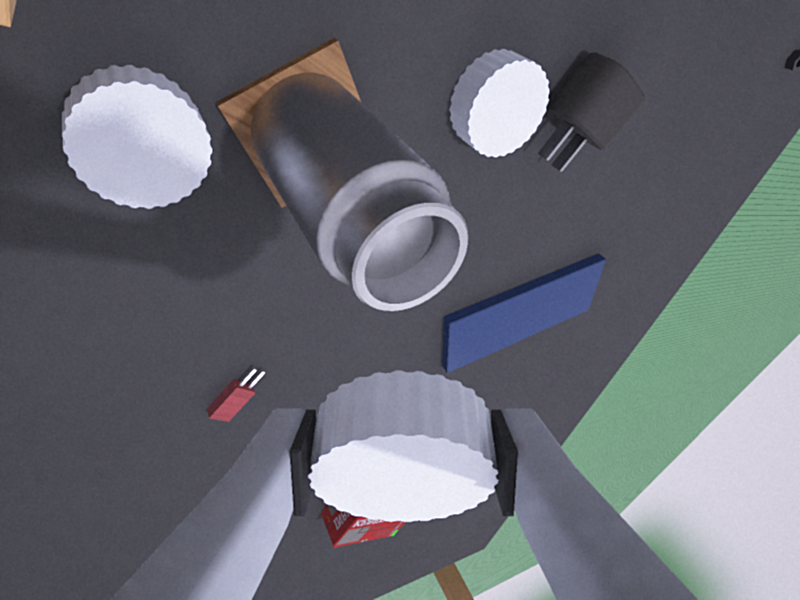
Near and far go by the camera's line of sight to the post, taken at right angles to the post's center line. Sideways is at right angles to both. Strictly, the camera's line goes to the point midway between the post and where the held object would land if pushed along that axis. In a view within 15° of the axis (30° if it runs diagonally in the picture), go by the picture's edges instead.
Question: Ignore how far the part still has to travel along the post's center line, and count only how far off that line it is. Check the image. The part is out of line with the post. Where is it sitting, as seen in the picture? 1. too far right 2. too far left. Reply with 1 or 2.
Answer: 2
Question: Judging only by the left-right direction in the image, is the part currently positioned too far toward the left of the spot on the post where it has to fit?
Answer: Yes
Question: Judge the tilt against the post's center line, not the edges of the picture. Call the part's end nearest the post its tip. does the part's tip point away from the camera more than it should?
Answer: yes
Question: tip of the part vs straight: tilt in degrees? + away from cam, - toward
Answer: +11°
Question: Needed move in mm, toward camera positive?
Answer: 10 mm
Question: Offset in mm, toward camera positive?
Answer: -10 mm
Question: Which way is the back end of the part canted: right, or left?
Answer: It's canted left.
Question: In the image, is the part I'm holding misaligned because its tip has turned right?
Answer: Yes
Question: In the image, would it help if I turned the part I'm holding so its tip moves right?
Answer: No
